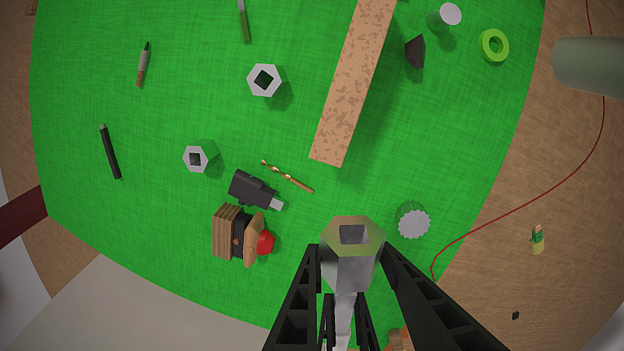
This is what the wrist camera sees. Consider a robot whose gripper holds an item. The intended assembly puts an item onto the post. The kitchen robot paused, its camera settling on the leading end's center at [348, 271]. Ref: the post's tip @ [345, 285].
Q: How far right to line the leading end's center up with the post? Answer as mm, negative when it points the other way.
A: -0.5

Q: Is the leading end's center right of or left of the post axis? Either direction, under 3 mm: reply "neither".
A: neither

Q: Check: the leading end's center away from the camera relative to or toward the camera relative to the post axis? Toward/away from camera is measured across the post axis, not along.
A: toward

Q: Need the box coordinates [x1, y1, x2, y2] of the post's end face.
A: [336, 278, 355, 293]

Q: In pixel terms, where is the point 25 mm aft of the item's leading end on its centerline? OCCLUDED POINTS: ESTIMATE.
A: [353, 238]

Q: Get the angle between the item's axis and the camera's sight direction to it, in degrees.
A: 39°

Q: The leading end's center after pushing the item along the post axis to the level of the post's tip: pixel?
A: [345, 290]

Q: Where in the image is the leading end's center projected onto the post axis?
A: [348, 266]

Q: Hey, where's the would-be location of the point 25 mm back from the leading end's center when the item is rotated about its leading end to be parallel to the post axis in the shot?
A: [353, 238]
